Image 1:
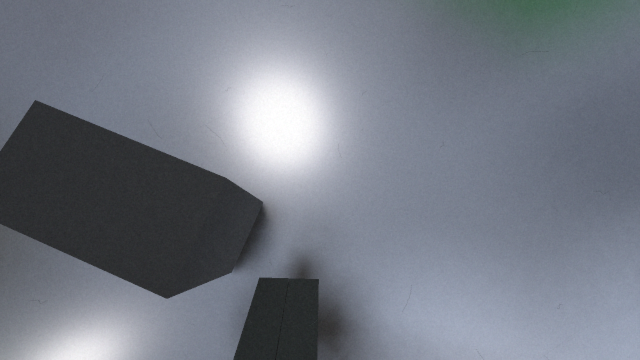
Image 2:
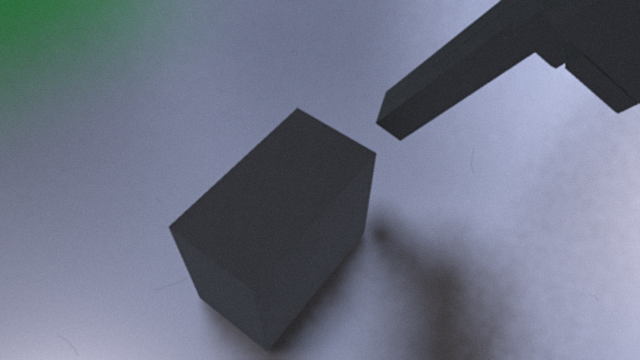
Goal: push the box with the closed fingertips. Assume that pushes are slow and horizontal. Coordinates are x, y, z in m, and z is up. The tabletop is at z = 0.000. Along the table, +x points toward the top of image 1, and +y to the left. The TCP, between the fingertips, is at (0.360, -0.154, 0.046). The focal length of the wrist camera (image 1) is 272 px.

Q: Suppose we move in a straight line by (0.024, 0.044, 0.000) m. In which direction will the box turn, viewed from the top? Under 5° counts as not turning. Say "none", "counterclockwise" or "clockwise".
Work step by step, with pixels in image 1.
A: The push goes from (289, 293) to (170, 223).
In image 1, it goes mostly left.
The center of mass is at (153, 203). Projected to the push's height, it's at (128, 198).
The push's line passes through the center of mass.
Pushing left, through the center of mass, slides it with almost no turn.
Answer: none
